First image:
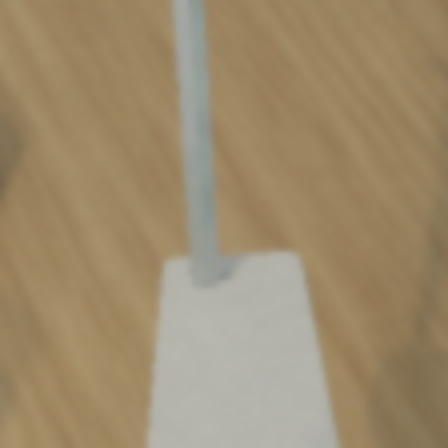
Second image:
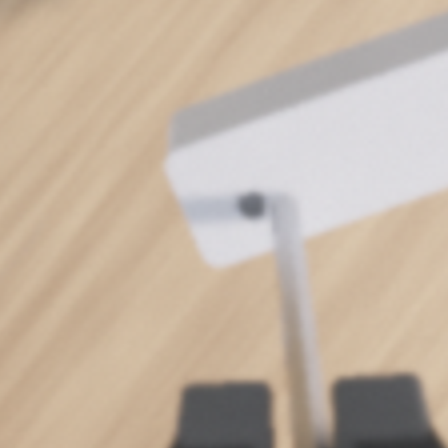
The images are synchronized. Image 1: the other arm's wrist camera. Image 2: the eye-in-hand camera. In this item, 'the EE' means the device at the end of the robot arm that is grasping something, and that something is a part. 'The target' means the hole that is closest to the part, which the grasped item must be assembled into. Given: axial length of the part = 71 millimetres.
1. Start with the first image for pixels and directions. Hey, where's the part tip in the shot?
x=205, y=283
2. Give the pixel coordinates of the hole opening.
x=216, y=274
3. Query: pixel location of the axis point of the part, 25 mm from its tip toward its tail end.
x=191, y=66
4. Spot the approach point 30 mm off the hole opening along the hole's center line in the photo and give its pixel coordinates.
x=200, y=18
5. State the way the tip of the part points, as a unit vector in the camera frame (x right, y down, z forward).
[0.06, 0.93, 0.36]
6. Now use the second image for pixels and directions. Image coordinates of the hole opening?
x=252, y=206
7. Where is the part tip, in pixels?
x=284, y=205
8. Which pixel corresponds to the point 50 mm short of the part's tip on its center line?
x=306, y=403
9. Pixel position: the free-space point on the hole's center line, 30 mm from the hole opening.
x=258, y=312
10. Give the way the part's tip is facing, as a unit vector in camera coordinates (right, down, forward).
[-0.01, -0.41, 0.91]
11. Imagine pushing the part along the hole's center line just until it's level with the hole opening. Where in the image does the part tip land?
x=284, y=204
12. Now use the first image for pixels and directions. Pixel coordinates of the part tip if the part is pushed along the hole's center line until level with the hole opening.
x=205, y=284
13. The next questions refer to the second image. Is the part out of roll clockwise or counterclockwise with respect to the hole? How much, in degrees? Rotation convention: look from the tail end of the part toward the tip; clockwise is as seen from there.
Unclear from this view: somewhere between 8 degrees clockwise and 24 degrees counterclockwise. I'd look again from closer, or from another side.
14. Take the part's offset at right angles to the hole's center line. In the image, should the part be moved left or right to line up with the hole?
Left
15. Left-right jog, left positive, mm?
4 mm
